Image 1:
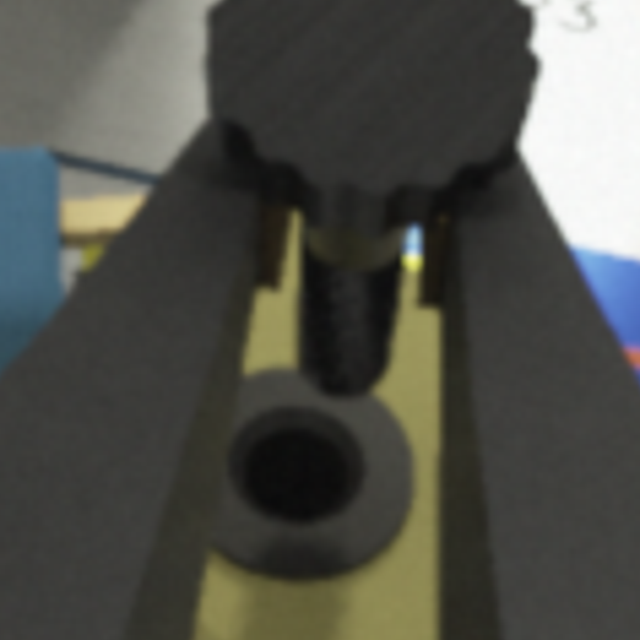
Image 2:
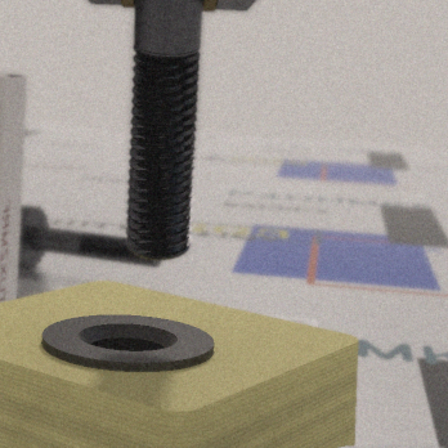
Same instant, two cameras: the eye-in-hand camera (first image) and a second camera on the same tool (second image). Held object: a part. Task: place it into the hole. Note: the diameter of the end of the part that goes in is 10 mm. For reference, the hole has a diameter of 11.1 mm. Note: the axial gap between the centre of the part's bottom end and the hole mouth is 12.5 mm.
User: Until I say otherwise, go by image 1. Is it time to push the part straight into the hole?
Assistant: No. Tilt the part's top 18° away from the viewer, pivoting on its lower end. Move the part 3.9 mm to the left and 4.5 mm toward the viewer. Then push it straight in.
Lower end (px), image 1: (343, 353)
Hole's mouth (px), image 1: (296, 463)
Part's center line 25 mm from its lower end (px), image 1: (352, 250)
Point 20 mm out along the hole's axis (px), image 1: (305, 336)
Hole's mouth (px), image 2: (128, 336)
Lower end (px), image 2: (158, 245)
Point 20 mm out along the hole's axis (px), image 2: (134, 197)
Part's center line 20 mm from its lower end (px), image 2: (163, 120)
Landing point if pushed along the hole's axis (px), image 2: (154, 329)
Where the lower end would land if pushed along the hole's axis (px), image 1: (336, 430)
